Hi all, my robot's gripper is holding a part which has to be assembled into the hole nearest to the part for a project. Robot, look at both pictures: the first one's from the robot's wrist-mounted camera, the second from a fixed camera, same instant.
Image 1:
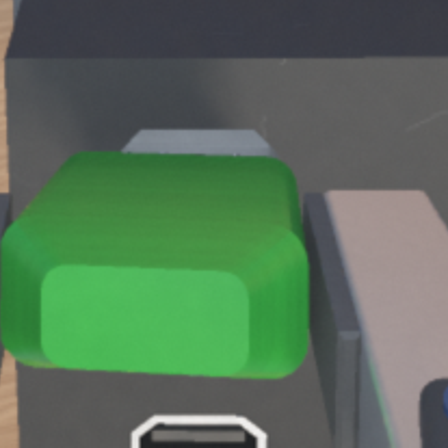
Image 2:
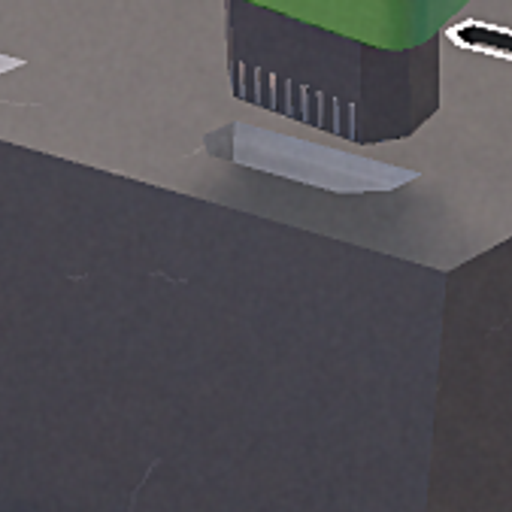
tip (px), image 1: (183, 187)
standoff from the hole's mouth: 6 mm
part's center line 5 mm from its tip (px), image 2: (321, 49)
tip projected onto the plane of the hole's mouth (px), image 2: (318, 165)
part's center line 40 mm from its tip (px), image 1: (151, 293)
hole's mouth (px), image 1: (197, 162)
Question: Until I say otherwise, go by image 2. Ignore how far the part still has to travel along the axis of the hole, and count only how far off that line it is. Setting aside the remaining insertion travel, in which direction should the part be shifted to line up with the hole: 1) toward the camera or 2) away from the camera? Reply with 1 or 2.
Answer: 2
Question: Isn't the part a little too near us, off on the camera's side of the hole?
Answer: Yes
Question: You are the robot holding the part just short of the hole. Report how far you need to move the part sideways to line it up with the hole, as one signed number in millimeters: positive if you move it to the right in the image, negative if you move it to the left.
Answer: -1 mm
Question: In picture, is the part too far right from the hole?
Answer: Yes
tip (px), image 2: (322, 99)
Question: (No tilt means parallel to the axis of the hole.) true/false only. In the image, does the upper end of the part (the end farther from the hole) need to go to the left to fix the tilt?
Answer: false
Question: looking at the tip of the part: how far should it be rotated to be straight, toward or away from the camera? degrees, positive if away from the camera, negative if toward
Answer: -17°
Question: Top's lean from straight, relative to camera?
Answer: 17° toward the camera.
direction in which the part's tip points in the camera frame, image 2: [0.06, 0.70, 0.71]
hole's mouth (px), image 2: (300, 160)
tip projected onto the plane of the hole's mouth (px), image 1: (182, 162)
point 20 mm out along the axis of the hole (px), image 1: (205, 259)
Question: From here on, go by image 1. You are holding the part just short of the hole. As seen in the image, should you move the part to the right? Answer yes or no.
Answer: Yes
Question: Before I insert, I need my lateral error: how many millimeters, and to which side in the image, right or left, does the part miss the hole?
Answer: 2 mm, left
